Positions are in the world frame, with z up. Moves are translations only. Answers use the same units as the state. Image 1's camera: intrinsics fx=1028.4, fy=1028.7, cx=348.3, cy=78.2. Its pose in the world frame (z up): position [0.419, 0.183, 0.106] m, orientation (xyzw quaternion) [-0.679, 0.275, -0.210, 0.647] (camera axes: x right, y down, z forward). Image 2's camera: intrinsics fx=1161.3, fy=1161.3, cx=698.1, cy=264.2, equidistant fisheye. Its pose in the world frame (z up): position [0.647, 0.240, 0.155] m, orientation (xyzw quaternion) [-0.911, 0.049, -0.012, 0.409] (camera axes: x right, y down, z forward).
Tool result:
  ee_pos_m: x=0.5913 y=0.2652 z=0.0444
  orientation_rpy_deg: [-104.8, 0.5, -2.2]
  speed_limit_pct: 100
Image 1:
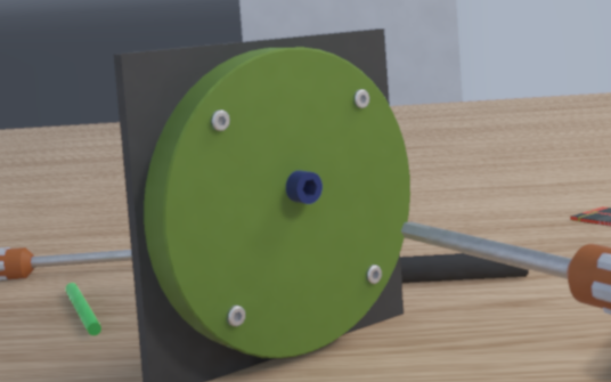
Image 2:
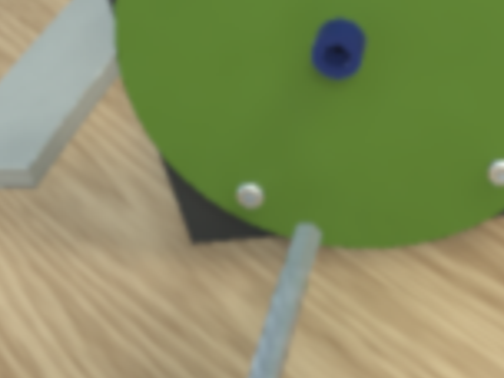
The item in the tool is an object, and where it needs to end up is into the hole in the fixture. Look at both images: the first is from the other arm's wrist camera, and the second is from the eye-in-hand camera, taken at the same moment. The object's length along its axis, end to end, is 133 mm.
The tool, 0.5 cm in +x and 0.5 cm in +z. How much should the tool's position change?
x=0.0050 y=0.0000 z=0.0050
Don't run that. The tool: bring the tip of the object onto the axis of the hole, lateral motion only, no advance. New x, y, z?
x=0.5913 y=0.2652 z=0.0517
